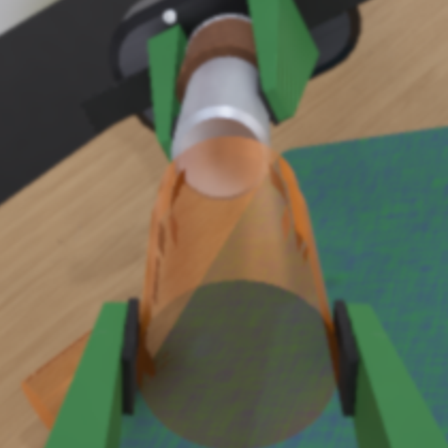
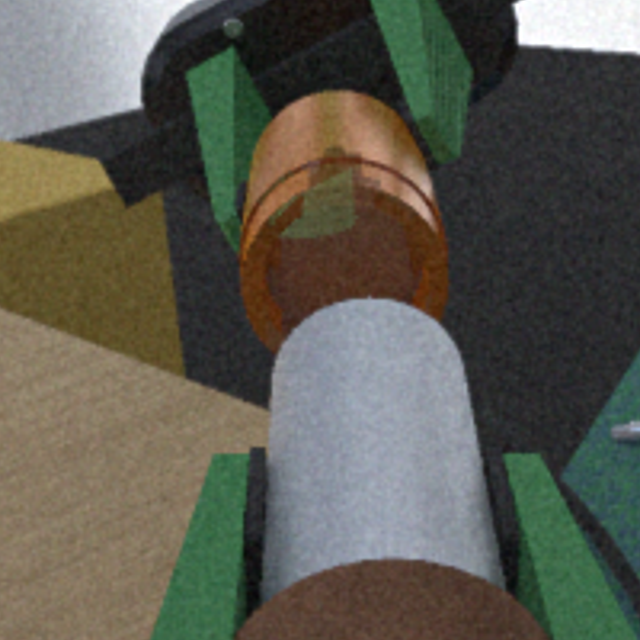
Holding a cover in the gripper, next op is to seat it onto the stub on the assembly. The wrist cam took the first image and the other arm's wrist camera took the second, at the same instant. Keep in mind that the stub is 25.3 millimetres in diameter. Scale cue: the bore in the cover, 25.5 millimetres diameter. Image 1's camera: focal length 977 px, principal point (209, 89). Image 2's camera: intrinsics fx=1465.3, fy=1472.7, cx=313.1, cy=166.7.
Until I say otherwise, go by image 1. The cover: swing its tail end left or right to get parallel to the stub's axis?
left
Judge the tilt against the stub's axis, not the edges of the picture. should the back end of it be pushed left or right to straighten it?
left
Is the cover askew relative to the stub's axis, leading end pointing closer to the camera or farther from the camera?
closer
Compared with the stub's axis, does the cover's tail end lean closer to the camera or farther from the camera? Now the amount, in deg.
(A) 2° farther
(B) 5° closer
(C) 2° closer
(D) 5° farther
D
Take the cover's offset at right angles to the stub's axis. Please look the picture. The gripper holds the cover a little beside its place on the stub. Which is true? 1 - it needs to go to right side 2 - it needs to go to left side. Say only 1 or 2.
2
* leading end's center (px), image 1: (228, 201)
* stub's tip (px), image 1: (220, 156)
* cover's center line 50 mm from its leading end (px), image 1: (235, 331)
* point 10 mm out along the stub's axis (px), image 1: (219, 170)
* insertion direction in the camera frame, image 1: [0.05, -0.25, 0.97]
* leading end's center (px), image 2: (345, 284)
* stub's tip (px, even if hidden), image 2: (367, 377)
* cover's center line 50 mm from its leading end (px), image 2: (338, 192)
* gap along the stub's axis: 30.4 mm
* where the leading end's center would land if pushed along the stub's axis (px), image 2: (349, 386)
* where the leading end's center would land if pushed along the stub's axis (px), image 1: (231, 157)
